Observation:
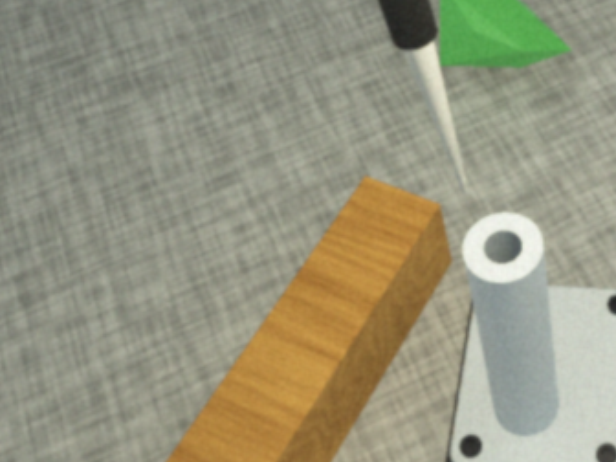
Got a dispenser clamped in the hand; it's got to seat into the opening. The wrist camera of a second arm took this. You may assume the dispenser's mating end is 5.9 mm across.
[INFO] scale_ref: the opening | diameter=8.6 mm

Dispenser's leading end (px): [465, 191]
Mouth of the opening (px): [503, 246]
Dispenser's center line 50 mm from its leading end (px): [410, 21]
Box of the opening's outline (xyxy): [483, 229, 522, 264]
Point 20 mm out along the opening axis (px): [495, 194]
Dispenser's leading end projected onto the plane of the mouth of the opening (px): [472, 229]

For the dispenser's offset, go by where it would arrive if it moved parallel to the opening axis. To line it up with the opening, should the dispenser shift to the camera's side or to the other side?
the camera's side

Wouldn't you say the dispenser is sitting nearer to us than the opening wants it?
No

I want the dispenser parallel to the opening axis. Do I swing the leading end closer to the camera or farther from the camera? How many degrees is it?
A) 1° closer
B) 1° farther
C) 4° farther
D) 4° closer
C
